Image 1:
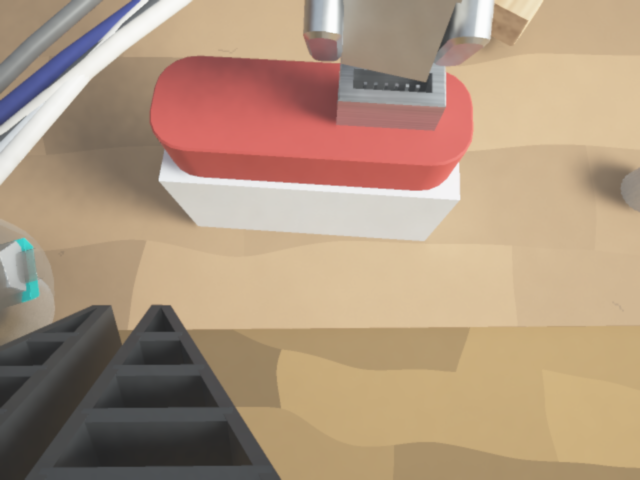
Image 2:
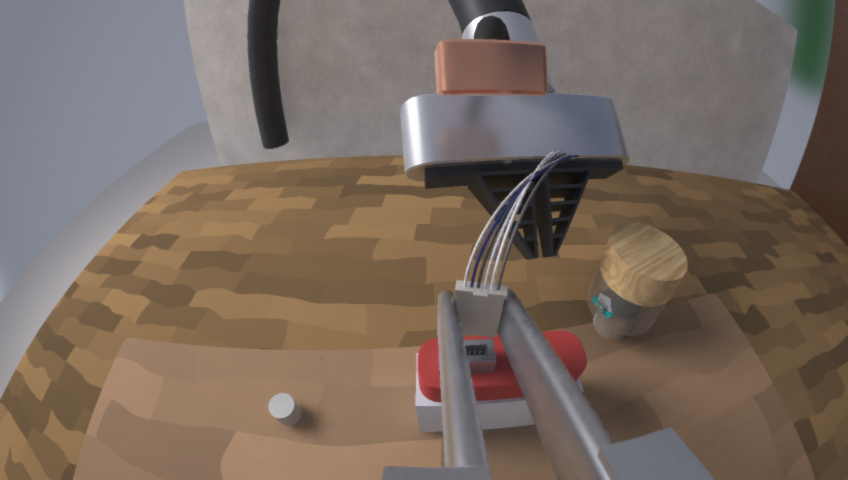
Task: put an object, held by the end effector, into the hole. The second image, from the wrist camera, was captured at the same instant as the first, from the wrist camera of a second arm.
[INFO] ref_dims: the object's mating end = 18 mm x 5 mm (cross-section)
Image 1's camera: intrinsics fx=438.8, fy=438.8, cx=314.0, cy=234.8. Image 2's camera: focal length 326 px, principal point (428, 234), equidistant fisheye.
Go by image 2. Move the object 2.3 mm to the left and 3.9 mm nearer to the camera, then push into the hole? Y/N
No. Swing the object's back end 5° nearer to the camera, pivoting on its lower end. Twist it 11° anticlockwise, as seen from its back end. Then make that move, and slide it straight in.
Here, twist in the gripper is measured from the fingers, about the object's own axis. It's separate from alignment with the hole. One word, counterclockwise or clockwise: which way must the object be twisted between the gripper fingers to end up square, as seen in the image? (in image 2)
counterclockwise
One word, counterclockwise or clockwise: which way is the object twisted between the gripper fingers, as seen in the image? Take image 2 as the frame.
clockwise
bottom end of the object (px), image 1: (385, 63)
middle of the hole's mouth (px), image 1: (392, 80)
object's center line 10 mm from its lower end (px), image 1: (392, 31)
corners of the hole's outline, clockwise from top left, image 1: (353, 68), (432, 73), (432, 93), (352, 88)
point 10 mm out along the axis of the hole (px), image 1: (400, 51)
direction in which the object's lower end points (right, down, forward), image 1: [0.04, 0.21, 0.98]
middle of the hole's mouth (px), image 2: (467, 350)
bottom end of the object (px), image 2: (475, 330)
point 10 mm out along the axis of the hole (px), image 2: (468, 338)
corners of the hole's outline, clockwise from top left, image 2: (445, 346), (486, 344), (488, 354), (446, 356)
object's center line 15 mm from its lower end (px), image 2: (478, 306)
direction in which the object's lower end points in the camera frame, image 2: [0.00, 0.83, 0.55]
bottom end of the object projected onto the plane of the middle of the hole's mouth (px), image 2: (473, 343)
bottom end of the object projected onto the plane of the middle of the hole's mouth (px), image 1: (379, 92)
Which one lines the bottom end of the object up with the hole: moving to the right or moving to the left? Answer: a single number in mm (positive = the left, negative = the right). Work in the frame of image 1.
-2.4
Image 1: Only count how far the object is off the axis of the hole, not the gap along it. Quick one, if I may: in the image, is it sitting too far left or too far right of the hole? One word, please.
left
